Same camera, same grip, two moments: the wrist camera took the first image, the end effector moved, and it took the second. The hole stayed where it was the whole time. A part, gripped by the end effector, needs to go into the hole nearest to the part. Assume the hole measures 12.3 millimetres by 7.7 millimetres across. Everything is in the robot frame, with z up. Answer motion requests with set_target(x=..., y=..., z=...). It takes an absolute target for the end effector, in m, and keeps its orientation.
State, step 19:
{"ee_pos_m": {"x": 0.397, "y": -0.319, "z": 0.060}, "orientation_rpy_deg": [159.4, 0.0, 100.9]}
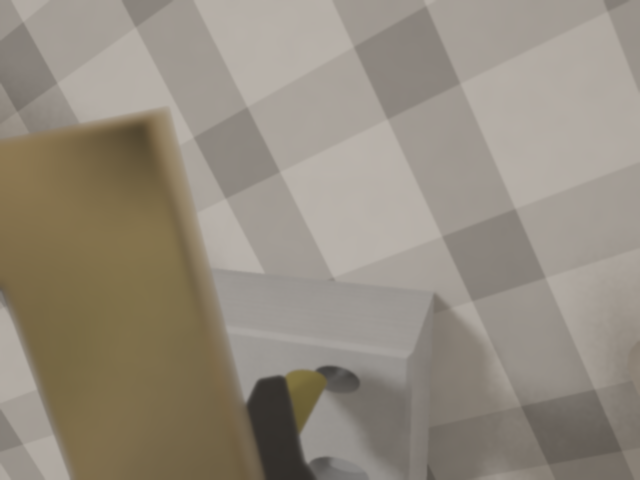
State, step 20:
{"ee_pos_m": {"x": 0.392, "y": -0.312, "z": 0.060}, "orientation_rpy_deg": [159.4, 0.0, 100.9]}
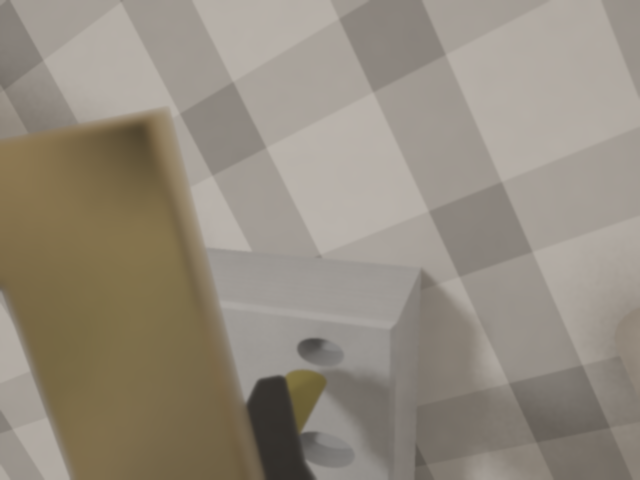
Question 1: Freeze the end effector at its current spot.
set_target(x=0.392, y=-0.312, z=0.060)
